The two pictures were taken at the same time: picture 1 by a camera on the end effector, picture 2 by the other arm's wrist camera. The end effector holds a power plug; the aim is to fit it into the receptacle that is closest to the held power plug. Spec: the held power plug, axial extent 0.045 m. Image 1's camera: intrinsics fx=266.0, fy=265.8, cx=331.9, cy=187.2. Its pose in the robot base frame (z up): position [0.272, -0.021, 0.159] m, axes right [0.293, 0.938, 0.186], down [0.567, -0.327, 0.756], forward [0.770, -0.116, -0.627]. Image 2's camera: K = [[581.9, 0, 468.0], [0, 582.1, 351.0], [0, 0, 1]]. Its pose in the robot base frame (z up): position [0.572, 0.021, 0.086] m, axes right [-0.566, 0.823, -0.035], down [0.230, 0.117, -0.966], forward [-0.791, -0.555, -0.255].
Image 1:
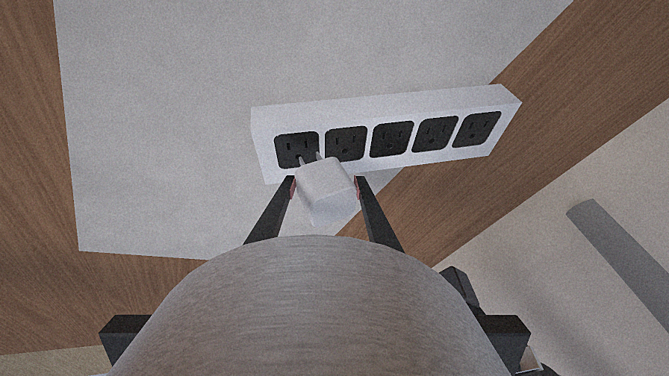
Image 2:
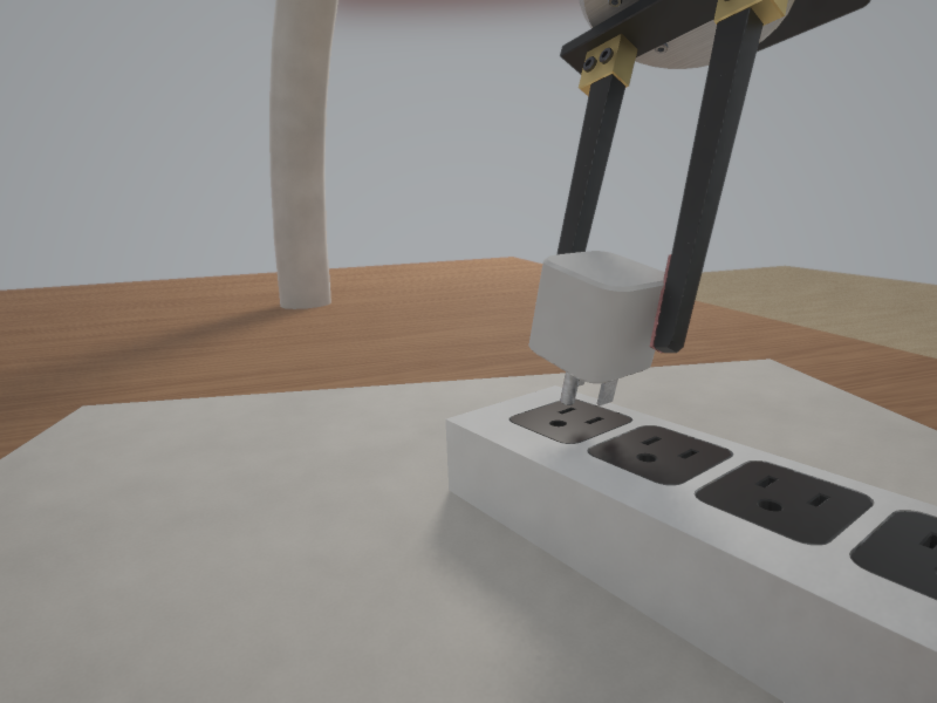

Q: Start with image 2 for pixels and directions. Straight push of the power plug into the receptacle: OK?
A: Not yet. Swing the power plug's back end 10° left and 9° farther from the camera, pivoting on its tip. Shift the power plug 3.0 mm left and 6.5 mm farther from the camera. Then guide it straight in.
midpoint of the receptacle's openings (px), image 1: (298, 151)
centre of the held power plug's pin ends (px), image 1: (309, 162)
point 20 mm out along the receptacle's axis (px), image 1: (301, 170)
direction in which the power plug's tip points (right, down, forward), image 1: [-0.41, -0.70, 0.59]
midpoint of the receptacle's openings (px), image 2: (570, 419)
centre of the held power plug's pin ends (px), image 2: (579, 398)
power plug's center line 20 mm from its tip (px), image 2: (591, 343)
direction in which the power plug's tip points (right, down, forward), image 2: [-0.11, 0.90, 0.42]
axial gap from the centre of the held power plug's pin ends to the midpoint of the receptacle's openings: 9.9 mm
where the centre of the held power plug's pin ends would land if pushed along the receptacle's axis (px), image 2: (579, 426)
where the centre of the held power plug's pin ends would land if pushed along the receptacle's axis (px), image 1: (307, 153)
